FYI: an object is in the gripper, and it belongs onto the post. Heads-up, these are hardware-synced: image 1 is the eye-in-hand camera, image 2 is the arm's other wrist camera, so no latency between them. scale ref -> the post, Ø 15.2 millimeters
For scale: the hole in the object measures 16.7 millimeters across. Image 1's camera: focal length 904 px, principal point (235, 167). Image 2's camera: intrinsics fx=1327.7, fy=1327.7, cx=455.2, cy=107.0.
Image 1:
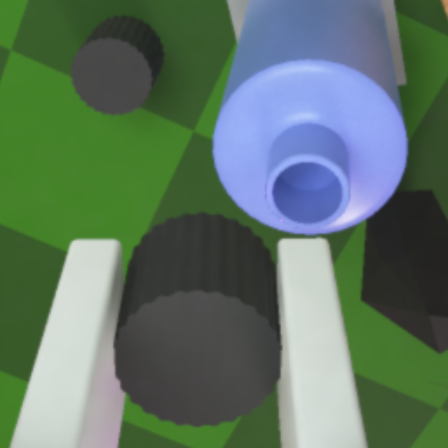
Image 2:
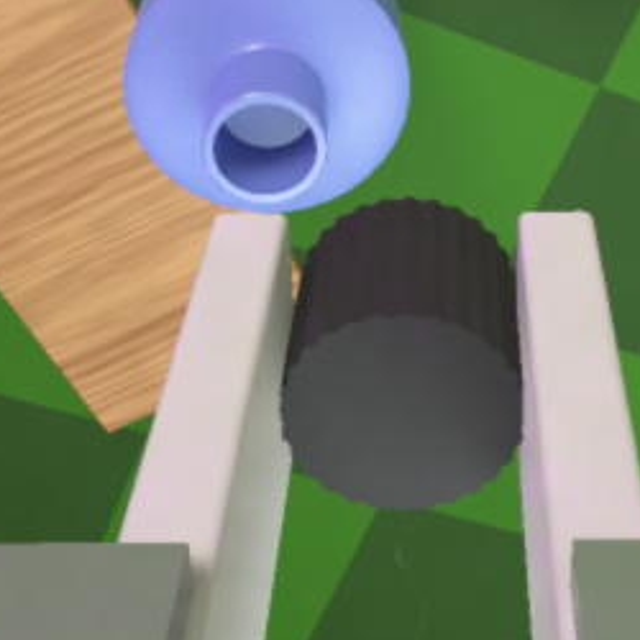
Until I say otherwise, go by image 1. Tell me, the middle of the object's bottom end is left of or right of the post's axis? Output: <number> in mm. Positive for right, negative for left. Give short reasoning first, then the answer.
Leading end at (201, 277), post at (307, 193)
Gap along the axis ≈ 29.9 mm
Pushed straight on, it lands at (222, 183)
Its miss has a component of 85.5 px left
Scale that way ≈ 5.65 px/mm
Offset = 85.5 / 5.65 = 15.1 mm
Answer: -15.1

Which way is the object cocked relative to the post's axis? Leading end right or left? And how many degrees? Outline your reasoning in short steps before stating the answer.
Leading end at (201, 277)
10 mm back along its center line: (199, 317)
If it were straight, that would be at (192, 317)
The difference has a component of 6.9 px right
At about 7.22 px/mm, that's 6.9 / 7.22 = 1.0 mm
Its tail end leans asin(1.0 / 10) = 6° that way, so its leading end points left
Answer: 6° left
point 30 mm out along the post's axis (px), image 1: (303, 290)
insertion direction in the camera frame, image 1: [0.09, -0.45, 0.89]
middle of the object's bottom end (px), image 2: (408, 290)
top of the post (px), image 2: (265, 150)
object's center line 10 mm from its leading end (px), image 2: (405, 350)
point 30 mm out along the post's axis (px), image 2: (257, 289)
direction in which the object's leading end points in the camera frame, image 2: [-0.01, -0.45, 0.90]
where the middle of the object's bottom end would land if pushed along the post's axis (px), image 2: (390, 153)
